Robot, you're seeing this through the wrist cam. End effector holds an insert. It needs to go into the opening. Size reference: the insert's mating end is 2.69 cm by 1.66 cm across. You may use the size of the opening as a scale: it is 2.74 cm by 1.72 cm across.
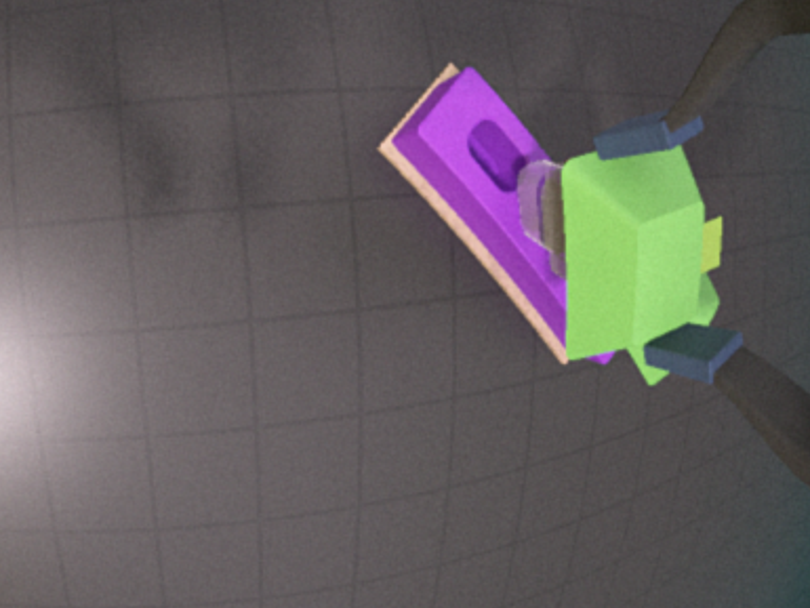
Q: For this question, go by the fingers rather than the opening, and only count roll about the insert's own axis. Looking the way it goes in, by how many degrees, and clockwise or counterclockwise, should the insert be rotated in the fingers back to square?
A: It should be rotated 7° counterclockwise back to square.
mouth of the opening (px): [500, 156]
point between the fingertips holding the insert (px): [642, 244]
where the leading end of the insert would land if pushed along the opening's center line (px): [522, 200]
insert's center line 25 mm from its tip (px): [576, 219]
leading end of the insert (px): [537, 198]
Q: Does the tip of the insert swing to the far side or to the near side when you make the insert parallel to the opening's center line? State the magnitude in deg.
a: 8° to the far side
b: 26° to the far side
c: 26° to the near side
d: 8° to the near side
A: d
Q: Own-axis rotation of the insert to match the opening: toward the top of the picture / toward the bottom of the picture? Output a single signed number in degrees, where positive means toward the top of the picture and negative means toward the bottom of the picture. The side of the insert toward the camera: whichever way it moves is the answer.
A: -30
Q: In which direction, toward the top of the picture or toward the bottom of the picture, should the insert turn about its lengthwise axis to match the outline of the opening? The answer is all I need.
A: down
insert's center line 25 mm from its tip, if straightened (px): [583, 195]
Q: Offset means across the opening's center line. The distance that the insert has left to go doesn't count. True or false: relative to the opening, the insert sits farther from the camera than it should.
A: True
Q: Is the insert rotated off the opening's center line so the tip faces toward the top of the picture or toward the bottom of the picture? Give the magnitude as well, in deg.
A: up, 16°
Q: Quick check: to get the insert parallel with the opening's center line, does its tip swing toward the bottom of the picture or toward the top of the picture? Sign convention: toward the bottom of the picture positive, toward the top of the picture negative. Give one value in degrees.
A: +16
